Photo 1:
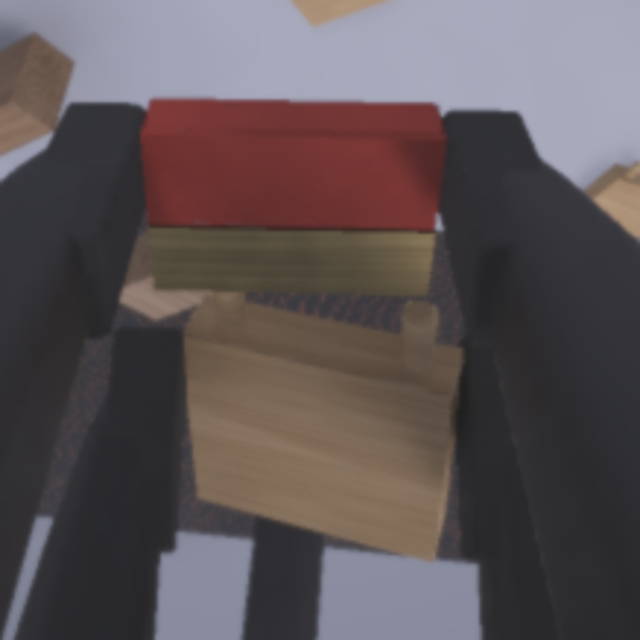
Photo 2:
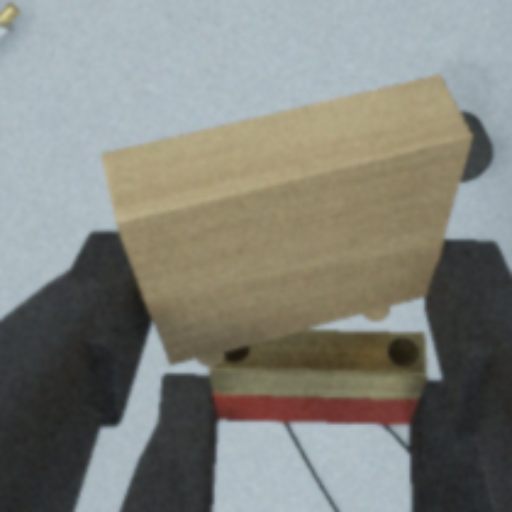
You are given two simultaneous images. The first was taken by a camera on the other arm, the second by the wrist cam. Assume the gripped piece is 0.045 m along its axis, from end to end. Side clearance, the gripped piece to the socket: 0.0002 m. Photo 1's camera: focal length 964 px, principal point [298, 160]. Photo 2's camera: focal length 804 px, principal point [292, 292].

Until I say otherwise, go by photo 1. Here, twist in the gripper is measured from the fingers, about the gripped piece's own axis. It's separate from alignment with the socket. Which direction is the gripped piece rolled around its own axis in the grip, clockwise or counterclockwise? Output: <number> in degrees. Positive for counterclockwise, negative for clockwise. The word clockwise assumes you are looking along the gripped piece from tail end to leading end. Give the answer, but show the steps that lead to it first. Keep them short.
Across its leading end, its midline runs from [212, 266] to [437, 313]
Square in the fingers, that would run from [204, 289] to [439, 289]
So it's rolled about 17° counterclockwise
=> 17
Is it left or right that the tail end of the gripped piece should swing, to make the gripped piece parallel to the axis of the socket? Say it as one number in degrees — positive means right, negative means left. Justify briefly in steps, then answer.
Leading end at [321, 289]
30 mm back along its center line: [320, 441]
If it were straight, that would be at [315, 441]
The difference has a component of 5.6 px right
At about 6.76 px/mm, that's 5.6 / 6.76 = 0.8 mm
Its tail end leans asin(0.8 / 30) = 2° that way, so its leading end points left
=> -2
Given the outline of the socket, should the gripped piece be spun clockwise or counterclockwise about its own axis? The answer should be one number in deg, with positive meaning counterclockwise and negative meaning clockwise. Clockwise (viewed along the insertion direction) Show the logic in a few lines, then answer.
Across its leading end, its midline runs from [212, 266] to [437, 313]
Matched to the socket, that would run from [204, 289] to [439, 289]
So it's rolled about 17° counterclockwise
=> -17
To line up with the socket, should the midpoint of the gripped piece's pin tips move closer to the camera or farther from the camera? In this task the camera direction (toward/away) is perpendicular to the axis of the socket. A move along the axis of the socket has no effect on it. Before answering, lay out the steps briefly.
Photo 1: leading end at [321, 289], socket at [291, 275]
Photo 2: leading end at [293, 332], socket at [318, 350]
Let g be the gap along the axis, d the offset away from photo 1's camera, and s the offset to the right in photo 1
s ≈ 4.0 mm
In photo 1 it looks 1.8 mm out along the axis: 0.76 g - 0.65 d + 0.01 s = 1.8
In photo 2 it looks 2.3 mm out along the axis: 0.42 g + 0.9 d - 0.09 s = 2.3
Solving: g = 3.5 mm, d = 1.3 mm
=> closer
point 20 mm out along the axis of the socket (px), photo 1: [289, 384]
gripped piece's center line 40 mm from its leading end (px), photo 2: [287, 173]
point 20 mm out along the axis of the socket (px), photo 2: [324, 288]
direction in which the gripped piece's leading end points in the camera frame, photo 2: [0.02, 0.48, 0.88]
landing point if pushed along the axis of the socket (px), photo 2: [293, 342]
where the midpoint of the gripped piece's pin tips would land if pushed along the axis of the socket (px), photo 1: [322, 269]
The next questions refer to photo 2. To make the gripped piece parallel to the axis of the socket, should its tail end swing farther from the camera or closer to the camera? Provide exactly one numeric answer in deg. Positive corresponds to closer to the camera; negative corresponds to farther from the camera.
0
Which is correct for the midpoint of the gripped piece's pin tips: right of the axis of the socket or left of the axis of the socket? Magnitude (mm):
left, 4.1 mm
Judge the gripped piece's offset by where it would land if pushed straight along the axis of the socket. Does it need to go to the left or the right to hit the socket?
right
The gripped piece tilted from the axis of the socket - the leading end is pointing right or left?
right
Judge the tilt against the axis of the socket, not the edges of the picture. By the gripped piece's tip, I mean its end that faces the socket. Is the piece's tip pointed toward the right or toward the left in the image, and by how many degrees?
Toward the right, 2°
